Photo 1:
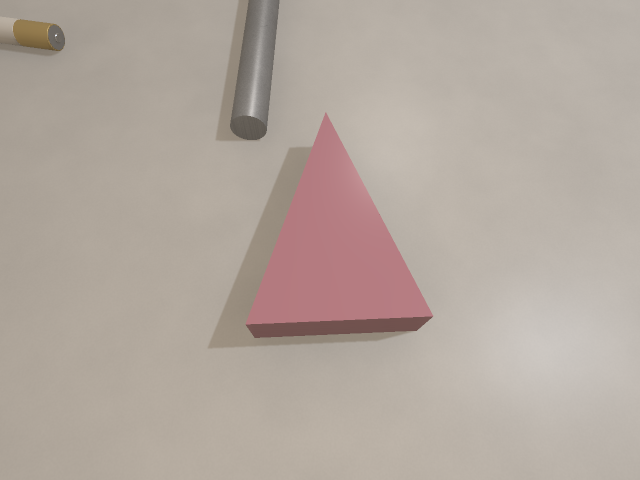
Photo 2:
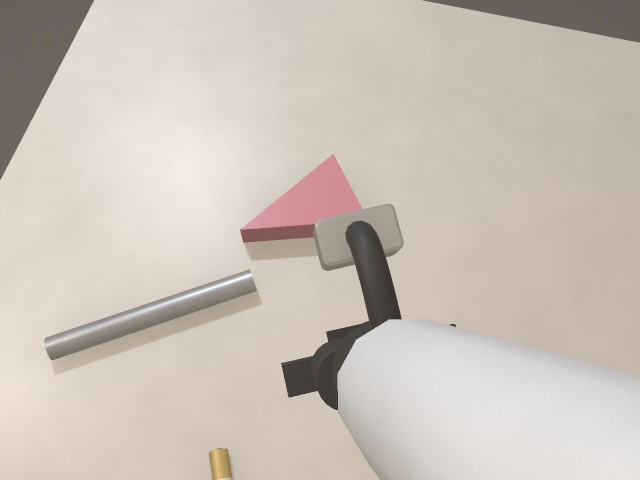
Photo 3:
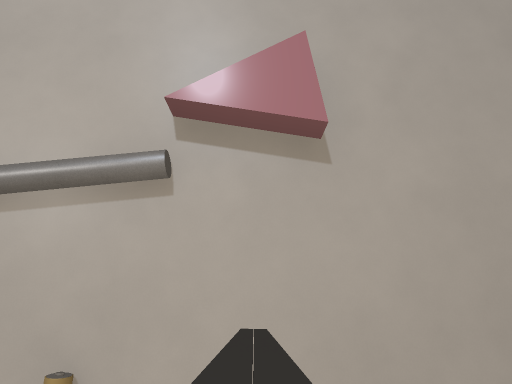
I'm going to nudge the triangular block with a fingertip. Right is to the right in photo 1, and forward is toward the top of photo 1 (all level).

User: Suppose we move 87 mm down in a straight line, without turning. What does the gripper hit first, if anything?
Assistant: Nothing
